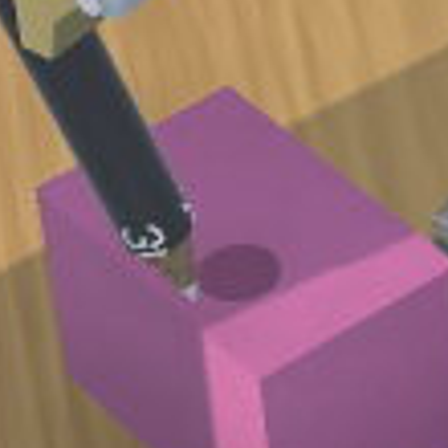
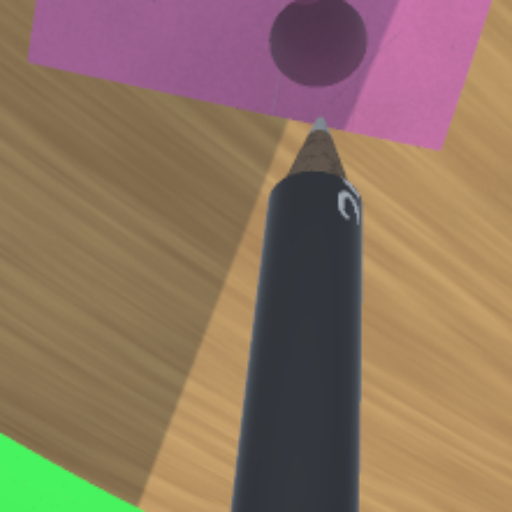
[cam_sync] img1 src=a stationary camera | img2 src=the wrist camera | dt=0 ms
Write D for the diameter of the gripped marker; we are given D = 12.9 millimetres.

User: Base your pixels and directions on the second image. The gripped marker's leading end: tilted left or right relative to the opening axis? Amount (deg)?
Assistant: right, 8°

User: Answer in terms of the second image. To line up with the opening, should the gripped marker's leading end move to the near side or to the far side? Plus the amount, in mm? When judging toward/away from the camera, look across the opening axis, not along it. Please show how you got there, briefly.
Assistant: The second image: leading end at (320, 120), opening at (318, 41)
The first image: leading end at (194, 297), opening at (238, 272)
Let g be the gap along the axis, d the offset away from the second image's camera, and s the offset to the right in the second image
s ≈ -1.8 mm
In the second image it looks 11.9 mm out along the axis: 0.34 g + 0.94 d + 0.02 s = 11.9
In the first image it looks -3.2 mm out along the axis: 0.75 g - 0.54 d - 0.37 s = -3.2
Solving: g = 3.2 mm, d = 11.6 mm
So: near side, 11.6 mm

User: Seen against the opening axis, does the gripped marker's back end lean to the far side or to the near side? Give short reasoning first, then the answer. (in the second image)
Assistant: If it were straight, the gripped marker would be seen about 25° from end-on
It's seen about 38° from end-on
Its back end leans 38 - 25 = 13° to the far side, so its leading end points to the near side
So: far side
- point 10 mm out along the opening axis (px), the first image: (233, 228)
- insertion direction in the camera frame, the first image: [0.05, 0.78, 0.63]
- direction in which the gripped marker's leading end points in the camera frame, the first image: [0.27, 0.66, 0.70]
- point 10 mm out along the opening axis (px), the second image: (323, 65)
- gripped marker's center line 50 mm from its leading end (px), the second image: (302, 398)
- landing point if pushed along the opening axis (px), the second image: (319, 111)
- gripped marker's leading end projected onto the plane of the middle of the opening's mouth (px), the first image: (196, 311)

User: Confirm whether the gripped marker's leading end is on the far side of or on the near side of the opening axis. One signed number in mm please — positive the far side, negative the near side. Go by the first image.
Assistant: -8.4

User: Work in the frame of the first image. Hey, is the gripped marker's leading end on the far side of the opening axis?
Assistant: no
